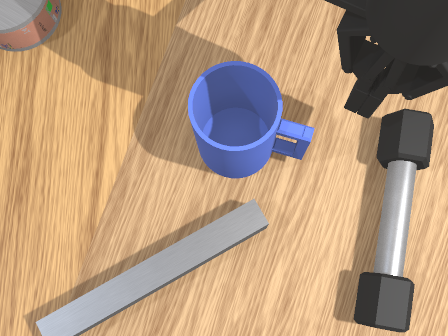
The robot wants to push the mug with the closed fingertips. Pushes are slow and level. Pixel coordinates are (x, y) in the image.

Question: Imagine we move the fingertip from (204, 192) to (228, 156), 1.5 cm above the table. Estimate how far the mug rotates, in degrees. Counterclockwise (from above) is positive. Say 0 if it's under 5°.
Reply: 0
